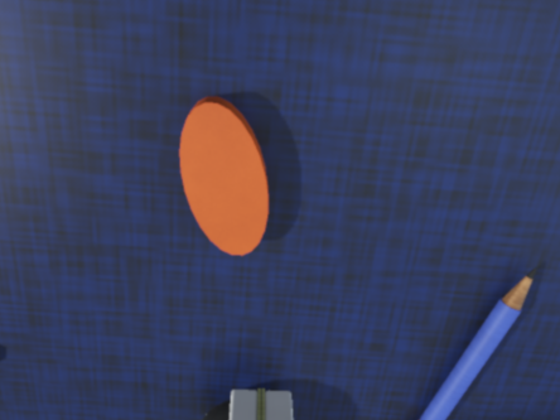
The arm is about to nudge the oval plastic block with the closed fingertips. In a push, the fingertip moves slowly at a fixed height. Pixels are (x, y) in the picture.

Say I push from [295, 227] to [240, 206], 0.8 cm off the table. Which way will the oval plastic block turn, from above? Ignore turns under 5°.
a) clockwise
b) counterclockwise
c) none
a

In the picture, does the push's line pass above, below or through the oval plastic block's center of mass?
Below it

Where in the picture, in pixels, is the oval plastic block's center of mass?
[225, 178]

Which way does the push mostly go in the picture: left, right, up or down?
left
